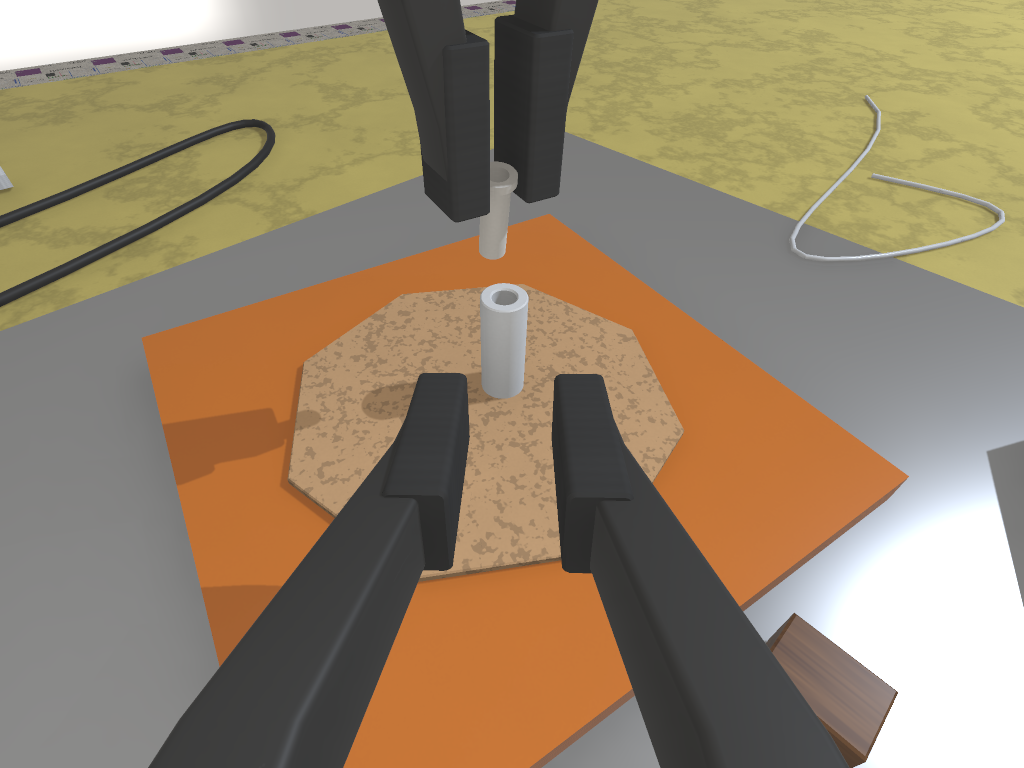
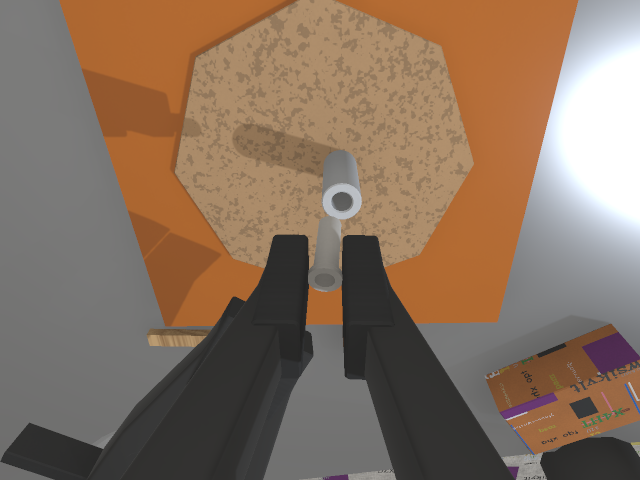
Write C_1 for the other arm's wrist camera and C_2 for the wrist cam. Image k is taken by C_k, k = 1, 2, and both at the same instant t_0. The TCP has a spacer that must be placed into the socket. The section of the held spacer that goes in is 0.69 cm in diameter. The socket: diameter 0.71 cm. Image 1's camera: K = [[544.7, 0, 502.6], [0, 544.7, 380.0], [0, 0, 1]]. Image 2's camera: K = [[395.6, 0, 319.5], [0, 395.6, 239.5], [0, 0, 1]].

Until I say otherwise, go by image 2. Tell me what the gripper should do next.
Swing the spacer's back end 3.5° right and 11.6° closer to the camera, pivoting on its leading end. Move the spacer 3.8 mm right. Then push it straight in.
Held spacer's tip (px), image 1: (492, 250)
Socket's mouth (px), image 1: (504, 296)
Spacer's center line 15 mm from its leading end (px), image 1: (495, 202)
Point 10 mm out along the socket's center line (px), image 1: (504, 265)
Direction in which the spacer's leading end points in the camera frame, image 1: [-0.07, 0.55, 0.83]
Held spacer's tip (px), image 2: (330, 224)
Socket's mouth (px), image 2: (341, 202)
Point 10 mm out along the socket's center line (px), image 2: (342, 215)
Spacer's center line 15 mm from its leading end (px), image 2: (326, 259)
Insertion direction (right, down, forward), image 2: [0.03, -0.51, 0.86]
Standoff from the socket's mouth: 16.0 mm
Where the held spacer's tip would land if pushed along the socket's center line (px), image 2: (330, 202)
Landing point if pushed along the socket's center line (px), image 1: (492, 300)

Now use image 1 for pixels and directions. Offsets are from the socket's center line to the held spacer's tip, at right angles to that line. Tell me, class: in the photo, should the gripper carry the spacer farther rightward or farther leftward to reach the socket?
It should carry it farther rightward.

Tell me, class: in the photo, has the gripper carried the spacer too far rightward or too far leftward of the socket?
It has carried it too far leftward.

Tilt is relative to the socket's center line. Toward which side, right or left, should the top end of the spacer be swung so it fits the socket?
left

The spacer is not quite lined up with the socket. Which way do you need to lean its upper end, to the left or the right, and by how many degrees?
To the left, 3.1°
